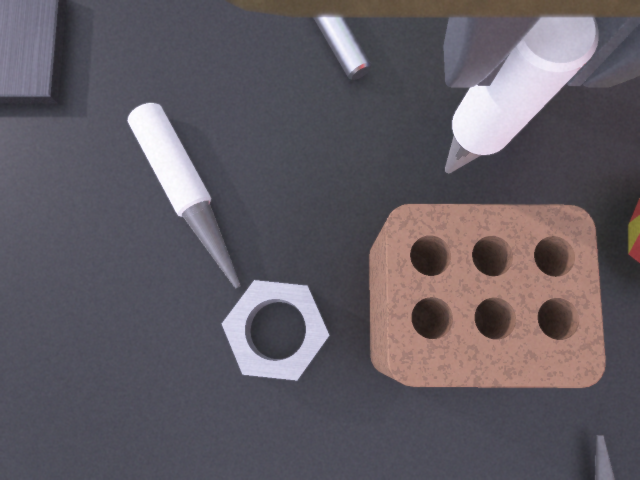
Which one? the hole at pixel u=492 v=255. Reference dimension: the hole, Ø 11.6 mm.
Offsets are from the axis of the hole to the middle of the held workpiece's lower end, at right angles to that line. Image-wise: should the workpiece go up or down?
Down

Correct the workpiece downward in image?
Yes

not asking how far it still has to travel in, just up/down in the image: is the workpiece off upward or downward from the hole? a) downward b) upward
b

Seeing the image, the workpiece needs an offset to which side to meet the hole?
The right

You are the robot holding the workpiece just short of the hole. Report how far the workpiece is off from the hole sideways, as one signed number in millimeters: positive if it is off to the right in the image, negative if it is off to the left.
-11.8 mm

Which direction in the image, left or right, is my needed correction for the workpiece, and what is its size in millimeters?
Right, 11.8 mm
